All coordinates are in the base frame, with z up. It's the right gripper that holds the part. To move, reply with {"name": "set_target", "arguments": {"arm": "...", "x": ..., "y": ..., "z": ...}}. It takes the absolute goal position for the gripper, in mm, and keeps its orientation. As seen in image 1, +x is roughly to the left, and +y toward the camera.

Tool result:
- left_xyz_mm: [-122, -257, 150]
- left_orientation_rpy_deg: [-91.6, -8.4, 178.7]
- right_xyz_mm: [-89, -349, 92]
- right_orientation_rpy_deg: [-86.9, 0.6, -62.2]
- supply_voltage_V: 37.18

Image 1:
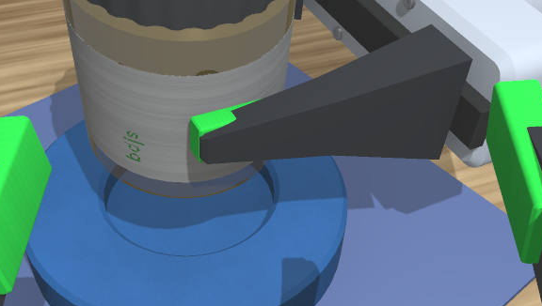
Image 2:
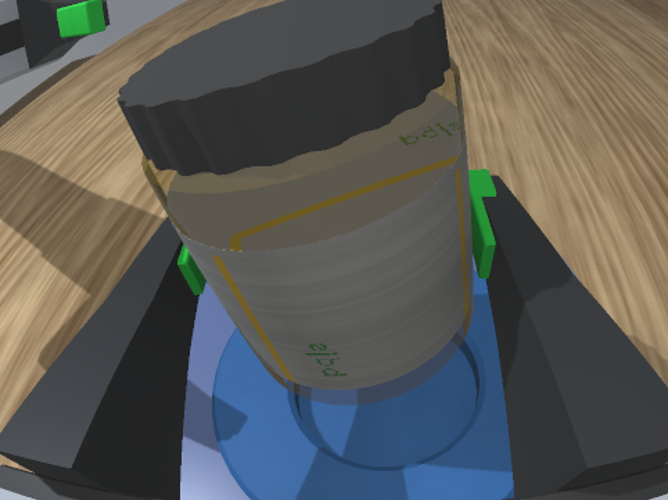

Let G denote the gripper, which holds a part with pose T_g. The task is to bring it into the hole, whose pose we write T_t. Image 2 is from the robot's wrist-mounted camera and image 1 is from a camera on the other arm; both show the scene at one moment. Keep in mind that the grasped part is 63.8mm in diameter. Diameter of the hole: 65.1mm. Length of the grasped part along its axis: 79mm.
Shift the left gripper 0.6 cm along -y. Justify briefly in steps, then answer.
Now at [-122, -257, 150]
Move by [0, -6, 0]
x: -122 + 0 = -122
y: -257 - 6 = -263
z: 150 + 0 = 150
Answer: {"name": "set_target", "arguments": {"arm": "left", "x": -122, "y": -263, "z": 150}}
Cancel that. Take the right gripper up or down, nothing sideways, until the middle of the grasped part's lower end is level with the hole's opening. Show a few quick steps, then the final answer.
Now at [-89, -349, 92]
Move by [0, 0, -35]
x: -89 + 0 = -89
y: -349 + 0 = -349
z: 92 - 35 = 57
Answer: {"name": "set_target", "arguments": {"arm": "right", "x": -89, "y": -349, "z": 57}}
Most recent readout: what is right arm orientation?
[-86.9, 0.6, -62.2]
